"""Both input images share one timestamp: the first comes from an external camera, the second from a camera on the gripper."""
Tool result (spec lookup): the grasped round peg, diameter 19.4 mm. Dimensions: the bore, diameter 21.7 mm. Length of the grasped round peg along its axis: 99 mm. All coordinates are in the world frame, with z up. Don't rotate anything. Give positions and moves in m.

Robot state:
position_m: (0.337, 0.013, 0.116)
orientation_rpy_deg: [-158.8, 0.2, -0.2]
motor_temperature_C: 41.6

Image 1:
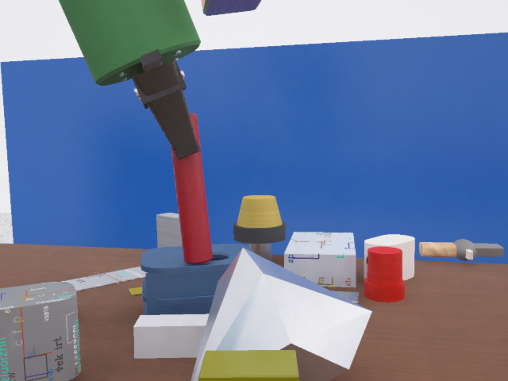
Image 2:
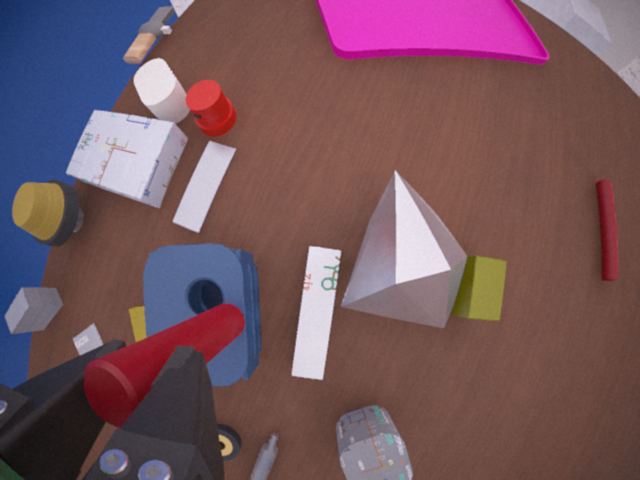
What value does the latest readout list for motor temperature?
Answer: 41.6 C

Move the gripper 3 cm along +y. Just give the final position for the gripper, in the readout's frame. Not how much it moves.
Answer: (0.337, 0.043, 0.116)
